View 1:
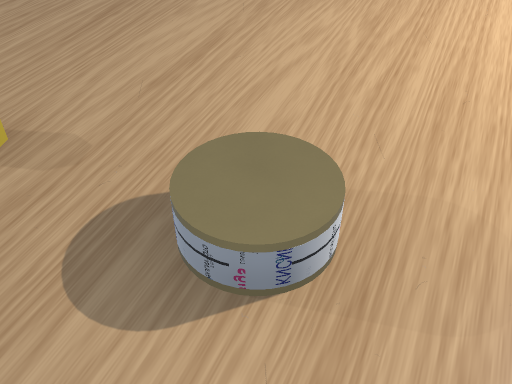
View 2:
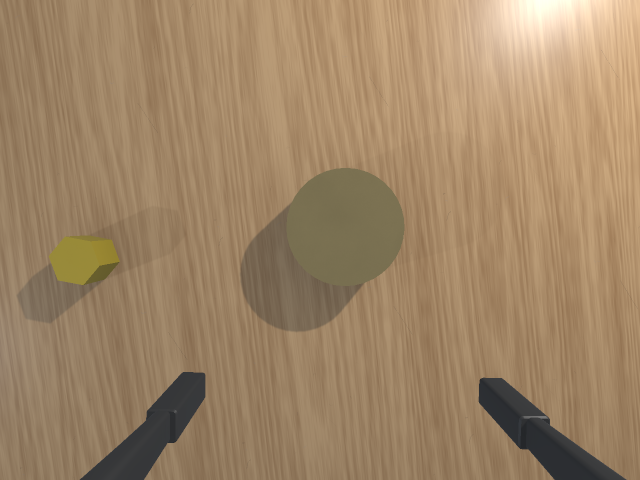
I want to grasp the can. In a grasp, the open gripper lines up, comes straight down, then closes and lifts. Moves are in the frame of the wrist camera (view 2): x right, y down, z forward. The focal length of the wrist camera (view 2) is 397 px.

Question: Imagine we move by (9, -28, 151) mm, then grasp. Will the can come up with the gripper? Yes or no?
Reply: No

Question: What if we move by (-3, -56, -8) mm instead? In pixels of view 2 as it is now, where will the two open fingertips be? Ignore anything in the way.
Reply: (191, 232) and (479, 238)

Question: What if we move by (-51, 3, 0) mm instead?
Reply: (68, 394) and (340, 399)

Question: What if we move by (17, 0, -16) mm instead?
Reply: (244, 402) and (549, 408)

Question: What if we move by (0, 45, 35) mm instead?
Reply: (227, 456) and (448, 460)

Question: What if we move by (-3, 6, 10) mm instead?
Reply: (205, 390) and (460, 395)

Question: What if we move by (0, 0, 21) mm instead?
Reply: (220, 367) and (458, 372)

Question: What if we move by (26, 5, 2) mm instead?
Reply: (277, 395) and (545, 400)
